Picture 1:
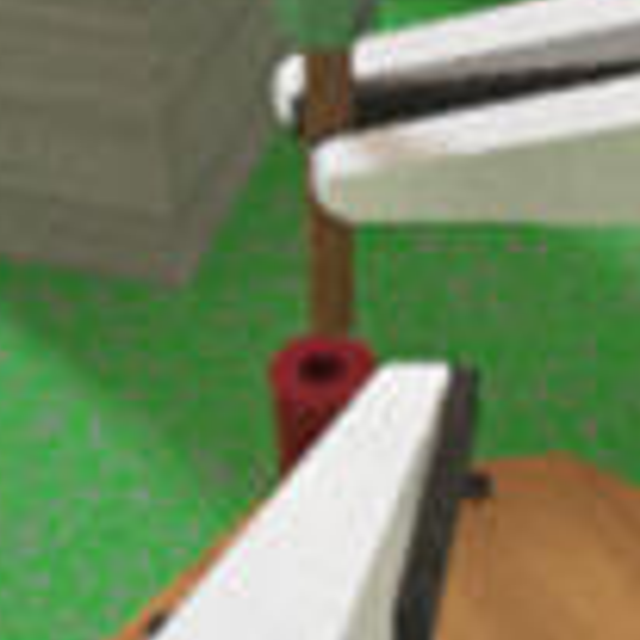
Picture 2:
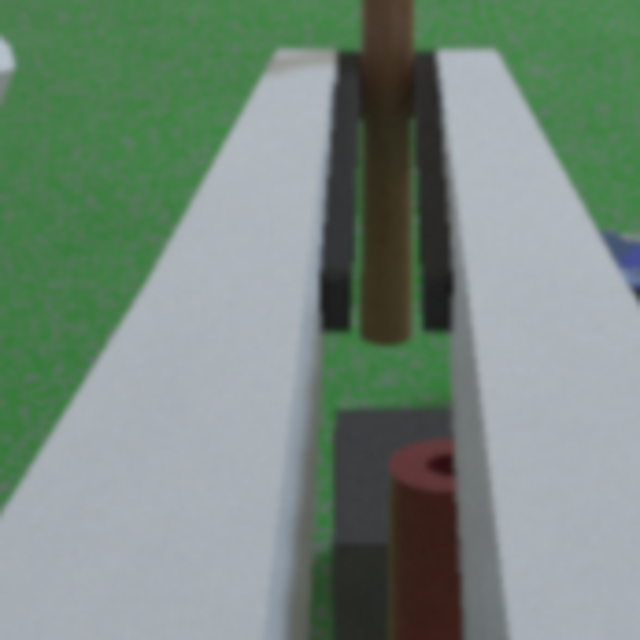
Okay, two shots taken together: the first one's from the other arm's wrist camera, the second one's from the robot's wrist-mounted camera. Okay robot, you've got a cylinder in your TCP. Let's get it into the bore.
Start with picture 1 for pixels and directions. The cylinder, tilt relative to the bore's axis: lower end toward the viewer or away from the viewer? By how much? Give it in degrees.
1 degree toward
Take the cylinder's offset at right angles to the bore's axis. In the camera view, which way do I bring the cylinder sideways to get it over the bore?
To the left
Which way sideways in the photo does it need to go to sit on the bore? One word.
left
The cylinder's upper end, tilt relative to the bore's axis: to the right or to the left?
Right
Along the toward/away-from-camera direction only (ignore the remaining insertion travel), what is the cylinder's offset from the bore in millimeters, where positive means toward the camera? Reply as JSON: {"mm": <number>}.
{"mm": 5.2}
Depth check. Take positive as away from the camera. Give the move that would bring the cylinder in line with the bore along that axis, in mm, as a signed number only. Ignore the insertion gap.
+5.2
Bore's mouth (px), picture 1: (322, 368)
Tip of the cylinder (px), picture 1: (331, 321)
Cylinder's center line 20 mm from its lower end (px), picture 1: (329, 140)
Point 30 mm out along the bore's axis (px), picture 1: (300, 112)
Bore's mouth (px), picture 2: (452, 464)
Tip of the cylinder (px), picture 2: (385, 335)
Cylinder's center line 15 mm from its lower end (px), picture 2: (386, 152)
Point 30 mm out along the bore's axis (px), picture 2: (454, 95)
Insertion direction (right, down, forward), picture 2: [0.00, 0.99, 0.12]
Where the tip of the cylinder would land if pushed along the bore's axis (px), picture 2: (385, 464)
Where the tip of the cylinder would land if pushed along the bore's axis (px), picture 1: (338, 406)
